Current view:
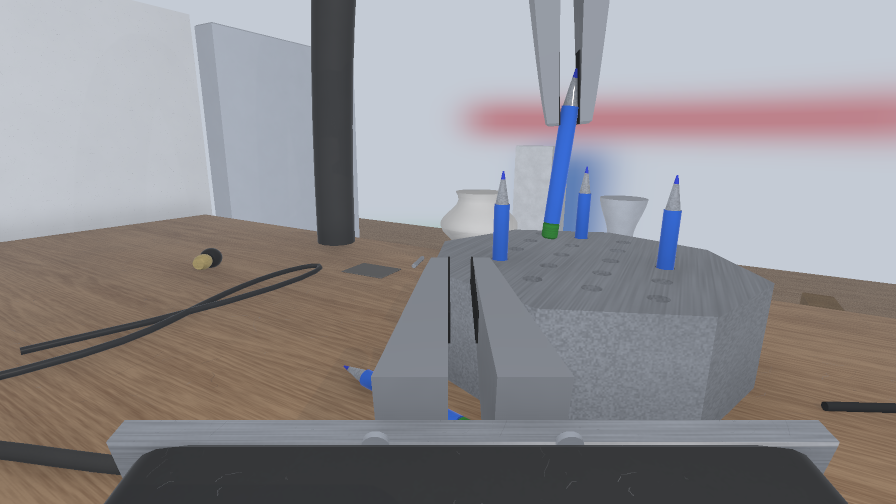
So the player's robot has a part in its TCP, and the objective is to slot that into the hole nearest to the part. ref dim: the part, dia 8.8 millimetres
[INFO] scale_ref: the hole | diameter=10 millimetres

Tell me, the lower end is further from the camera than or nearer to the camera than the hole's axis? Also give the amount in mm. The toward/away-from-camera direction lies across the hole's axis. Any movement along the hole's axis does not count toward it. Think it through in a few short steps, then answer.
Lower end at [549, 237], hole at [548, 265]
Gap along the axis ≈ 14.6 mm
Pushed straight in, it lands at [547, 263]
Its miss has a component of 2.2 px further from the camera
Scale that way ≈ 0.46 px/mm
Offset = 2.2 / 0.46 = 4.8 mm
Answer: 4.8 mm further
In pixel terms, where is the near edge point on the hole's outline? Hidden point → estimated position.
[548, 267]
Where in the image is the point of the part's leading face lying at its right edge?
[555, 238]
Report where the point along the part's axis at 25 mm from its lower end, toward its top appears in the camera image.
[556, 193]
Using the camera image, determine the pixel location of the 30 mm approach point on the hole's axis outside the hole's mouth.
[551, 211]
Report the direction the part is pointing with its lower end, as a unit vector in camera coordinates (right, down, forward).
[-0.10, 0.96, 0.25]
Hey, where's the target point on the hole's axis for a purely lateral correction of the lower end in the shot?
[550, 239]
